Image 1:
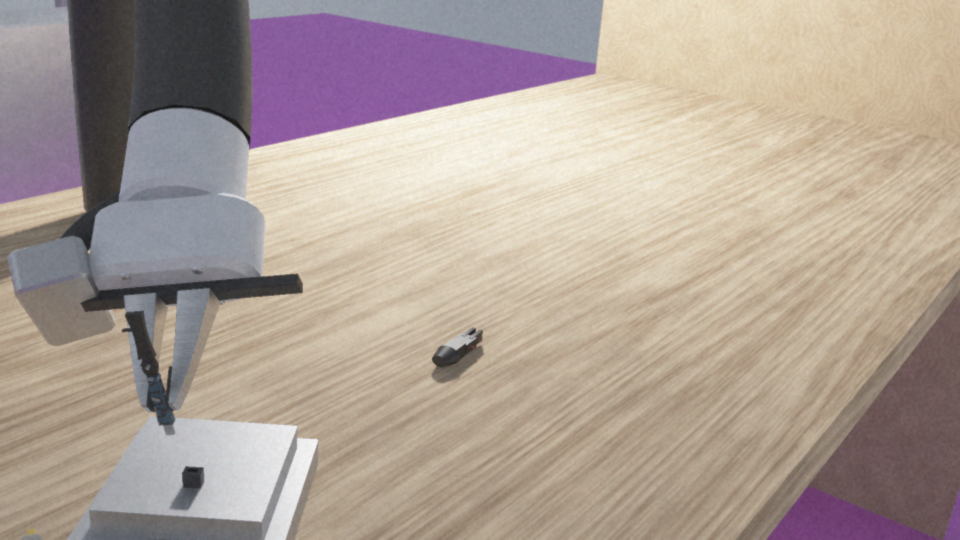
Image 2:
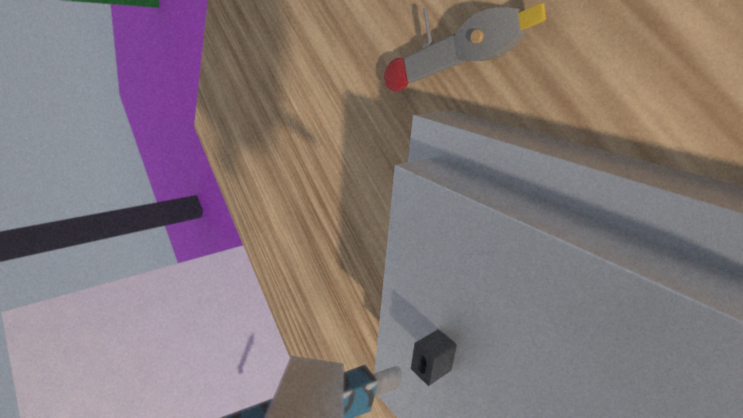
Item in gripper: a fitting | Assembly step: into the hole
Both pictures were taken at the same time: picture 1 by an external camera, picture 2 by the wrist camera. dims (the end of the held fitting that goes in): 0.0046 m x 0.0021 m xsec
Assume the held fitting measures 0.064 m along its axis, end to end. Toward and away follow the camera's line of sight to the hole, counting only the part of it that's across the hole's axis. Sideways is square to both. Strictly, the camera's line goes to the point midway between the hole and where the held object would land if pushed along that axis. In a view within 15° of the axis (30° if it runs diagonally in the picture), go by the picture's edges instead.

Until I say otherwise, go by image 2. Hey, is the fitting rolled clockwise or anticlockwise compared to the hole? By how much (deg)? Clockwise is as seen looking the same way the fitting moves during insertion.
0°
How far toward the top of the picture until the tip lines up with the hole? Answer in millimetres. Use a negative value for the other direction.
0
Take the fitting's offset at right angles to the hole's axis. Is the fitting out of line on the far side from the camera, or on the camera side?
On the camera side, 13 mm.
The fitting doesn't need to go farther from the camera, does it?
Yes, it does.
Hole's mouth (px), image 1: [192, 470]
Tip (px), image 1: [170, 433]
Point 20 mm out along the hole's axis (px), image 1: [190, 432]
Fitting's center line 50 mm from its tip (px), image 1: [142, 340]
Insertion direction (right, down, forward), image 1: [-0.07, 0.92, 0.38]
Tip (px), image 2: [397, 377]
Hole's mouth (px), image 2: [421, 364]
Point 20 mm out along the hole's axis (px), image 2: [348, 410]
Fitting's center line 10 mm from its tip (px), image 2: [349, 394]
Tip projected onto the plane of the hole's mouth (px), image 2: [451, 343]
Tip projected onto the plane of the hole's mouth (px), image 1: [172, 460]
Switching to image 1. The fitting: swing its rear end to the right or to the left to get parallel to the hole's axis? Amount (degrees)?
Right, 10°
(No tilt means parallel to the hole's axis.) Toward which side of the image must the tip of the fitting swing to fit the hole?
Left
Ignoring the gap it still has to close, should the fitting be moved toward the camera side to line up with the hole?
Yes
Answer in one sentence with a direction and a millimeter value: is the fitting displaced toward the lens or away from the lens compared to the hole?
It is displaced 10 mm away from the lens.
